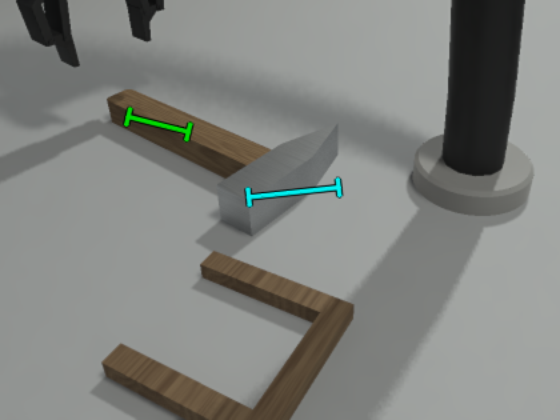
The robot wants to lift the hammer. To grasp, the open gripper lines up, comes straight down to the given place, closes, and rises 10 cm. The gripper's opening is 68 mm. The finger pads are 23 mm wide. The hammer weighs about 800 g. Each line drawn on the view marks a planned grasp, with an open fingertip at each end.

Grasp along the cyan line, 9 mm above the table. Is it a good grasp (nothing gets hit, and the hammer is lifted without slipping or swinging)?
No.
